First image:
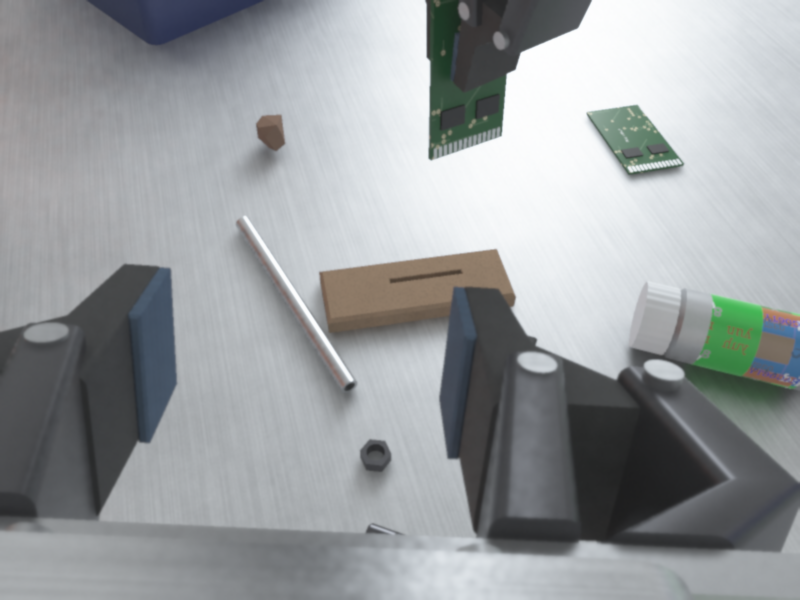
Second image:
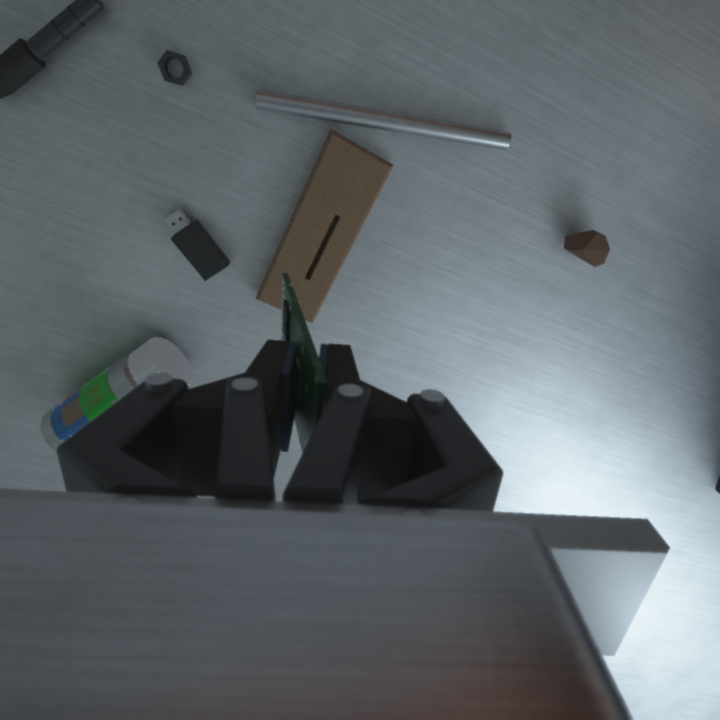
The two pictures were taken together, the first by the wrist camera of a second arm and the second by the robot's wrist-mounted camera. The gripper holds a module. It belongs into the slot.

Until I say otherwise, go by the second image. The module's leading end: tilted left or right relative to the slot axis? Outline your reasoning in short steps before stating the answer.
Leading end at (284, 320)
30 mm back along its center line: (301, 381)
If it were straight, that would be at (278, 372)
The difference has a component of 22.6 px right
At about 4.29 px/mm, that's 22.6 / 4.29 = 5.3 mm
Its rear end leans asin(5.3 / 30) = 10° that way, so its leading end points left
So: left

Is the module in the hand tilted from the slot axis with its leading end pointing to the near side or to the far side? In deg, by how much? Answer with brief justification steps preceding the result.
If it were straight, the module would be seen about 24° from end-on
It's seen about 29° from end-on
Its rear end leans 29 - 24 = 5° to the far side, so its leading end points to the near side
So: 5° to the near side

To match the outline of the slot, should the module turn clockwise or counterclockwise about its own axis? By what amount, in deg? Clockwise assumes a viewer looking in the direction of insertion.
23° clockwise

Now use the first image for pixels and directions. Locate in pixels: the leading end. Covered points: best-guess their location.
(466, 147)

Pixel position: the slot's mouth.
(425, 276)

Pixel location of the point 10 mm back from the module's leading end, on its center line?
(467, 119)

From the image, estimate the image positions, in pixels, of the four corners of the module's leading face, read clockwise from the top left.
(428, 159), (499, 135), (502, 137), (431, 161)

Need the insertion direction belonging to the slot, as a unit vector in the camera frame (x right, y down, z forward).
[-0.02, 0.64, 0.77]

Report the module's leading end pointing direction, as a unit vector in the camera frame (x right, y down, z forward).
[0.01, 0.78, 0.63]

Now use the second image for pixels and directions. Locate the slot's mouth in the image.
(321, 248)

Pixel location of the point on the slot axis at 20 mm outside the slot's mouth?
(323, 261)

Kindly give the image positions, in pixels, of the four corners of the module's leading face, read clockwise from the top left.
(281, 272), (287, 272), (286, 363), (280, 363)

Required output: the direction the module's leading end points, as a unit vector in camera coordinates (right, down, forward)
[-0.27, -0.54, 0.80]

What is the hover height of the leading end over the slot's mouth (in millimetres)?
73.0

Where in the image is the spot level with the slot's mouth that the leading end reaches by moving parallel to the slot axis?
(291, 252)

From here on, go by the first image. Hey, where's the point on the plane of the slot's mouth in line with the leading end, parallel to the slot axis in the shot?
(449, 293)
